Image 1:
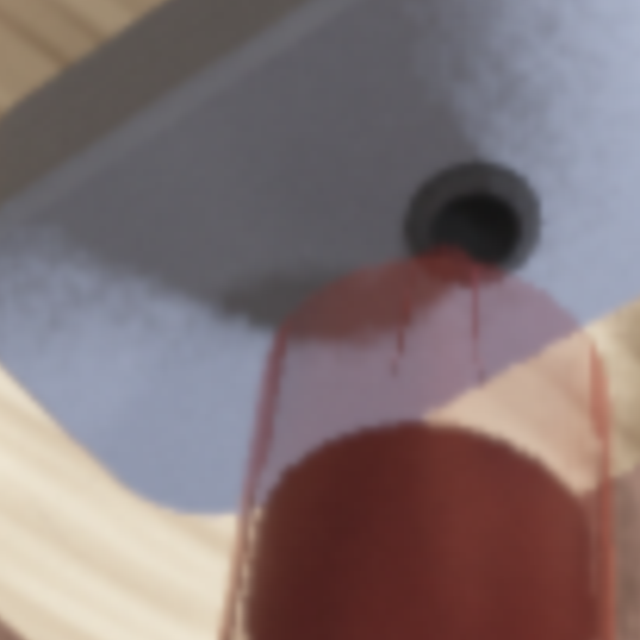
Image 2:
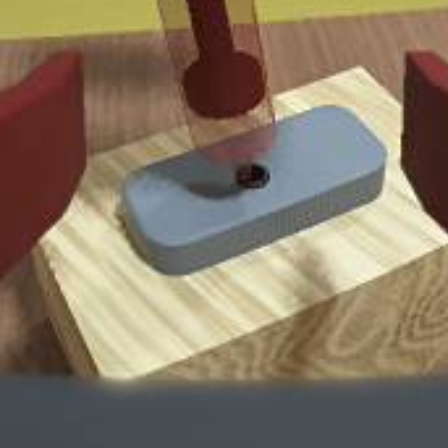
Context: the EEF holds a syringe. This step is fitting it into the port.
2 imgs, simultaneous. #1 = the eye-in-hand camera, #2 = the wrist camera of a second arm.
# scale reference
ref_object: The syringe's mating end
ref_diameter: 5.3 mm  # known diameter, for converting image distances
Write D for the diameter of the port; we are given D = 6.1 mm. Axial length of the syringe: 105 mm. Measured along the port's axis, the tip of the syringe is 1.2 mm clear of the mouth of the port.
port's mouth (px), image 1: (475, 233)
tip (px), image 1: (443, 274)
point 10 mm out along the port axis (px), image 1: (493, 329)
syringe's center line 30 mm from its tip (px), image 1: (419, 601)
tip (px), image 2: (243, 175)
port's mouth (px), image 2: (252, 173)
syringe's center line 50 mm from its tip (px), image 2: (207, 10)
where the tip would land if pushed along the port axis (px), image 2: (243, 179)
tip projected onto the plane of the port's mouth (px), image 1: (442, 263)

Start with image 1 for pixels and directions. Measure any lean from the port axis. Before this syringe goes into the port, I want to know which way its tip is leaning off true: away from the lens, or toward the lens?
Away from the lens

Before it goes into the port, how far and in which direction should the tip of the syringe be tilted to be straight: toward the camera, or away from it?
2° toward the camera

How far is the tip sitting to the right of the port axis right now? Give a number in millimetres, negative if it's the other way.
-2.4

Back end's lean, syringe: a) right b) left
b

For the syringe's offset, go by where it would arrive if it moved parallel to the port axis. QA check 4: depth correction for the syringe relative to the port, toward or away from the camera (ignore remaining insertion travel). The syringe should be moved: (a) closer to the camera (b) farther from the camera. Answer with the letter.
a

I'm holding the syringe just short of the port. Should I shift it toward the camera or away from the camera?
I should shift it toward the camera.

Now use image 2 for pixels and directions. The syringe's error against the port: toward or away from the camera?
Toward

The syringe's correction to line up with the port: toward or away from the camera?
Away
